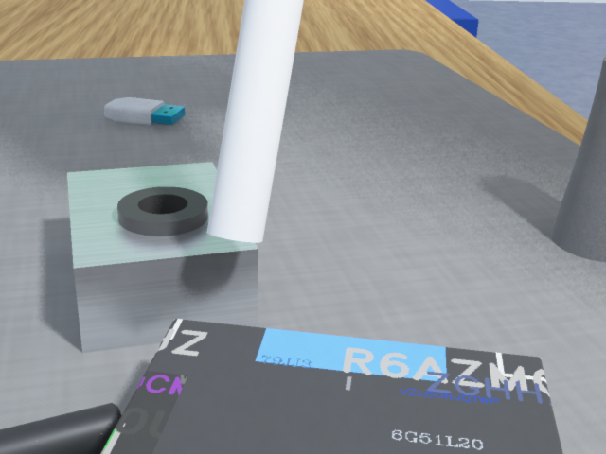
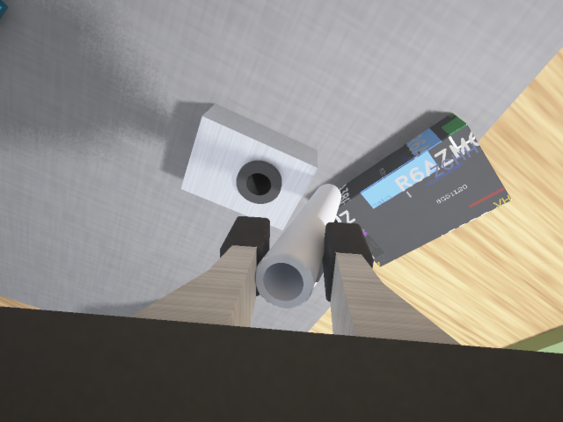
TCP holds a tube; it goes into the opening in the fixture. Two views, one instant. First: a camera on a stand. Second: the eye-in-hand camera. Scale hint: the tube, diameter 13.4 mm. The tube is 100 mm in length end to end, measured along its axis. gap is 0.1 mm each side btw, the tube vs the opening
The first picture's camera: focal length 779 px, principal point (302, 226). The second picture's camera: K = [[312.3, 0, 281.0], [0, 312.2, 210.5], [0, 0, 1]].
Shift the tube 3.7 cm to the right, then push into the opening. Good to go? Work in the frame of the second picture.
No. That move goes the wrong way. Swing the tube's back end 10.7° to the right and 18.2° away from the viewer, pivoting on its leading end. Move the tube 3.7 cm to the left. Then guide it straight in.
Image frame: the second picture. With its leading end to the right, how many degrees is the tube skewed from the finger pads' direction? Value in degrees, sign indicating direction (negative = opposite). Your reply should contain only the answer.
10.0
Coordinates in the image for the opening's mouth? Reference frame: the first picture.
(162, 203)
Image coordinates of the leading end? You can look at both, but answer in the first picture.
(234, 236)
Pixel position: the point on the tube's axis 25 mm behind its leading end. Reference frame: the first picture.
(252, 132)
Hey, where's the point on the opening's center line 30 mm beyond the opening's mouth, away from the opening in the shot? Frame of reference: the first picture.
(157, 98)
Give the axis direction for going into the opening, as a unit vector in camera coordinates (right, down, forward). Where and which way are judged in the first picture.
[-0.03, 0.90, 0.43]
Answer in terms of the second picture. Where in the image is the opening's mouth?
(258, 184)
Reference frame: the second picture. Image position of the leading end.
(328, 196)
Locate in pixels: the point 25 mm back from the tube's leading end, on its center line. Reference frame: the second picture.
(322, 207)
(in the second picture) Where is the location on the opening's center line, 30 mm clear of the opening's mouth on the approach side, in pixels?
(249, 215)
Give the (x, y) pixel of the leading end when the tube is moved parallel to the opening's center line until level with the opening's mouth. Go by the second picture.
(327, 191)
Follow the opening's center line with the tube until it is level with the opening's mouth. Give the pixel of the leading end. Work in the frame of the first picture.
(234, 256)
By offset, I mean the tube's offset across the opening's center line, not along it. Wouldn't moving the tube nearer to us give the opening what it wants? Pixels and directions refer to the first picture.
No
